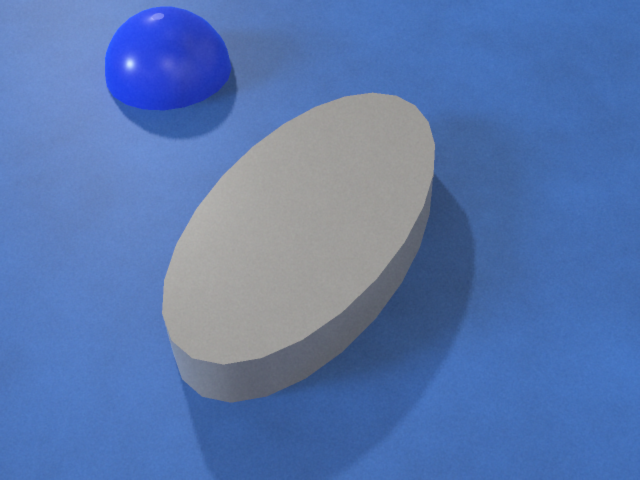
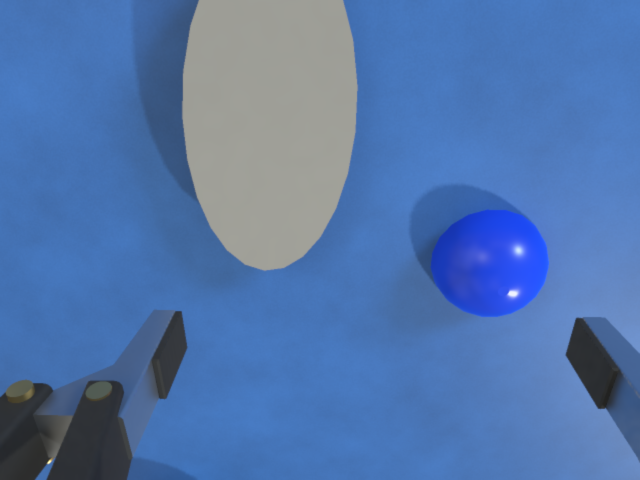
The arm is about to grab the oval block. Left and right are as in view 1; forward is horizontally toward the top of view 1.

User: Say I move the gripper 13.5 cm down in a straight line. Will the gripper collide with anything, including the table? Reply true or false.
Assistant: true
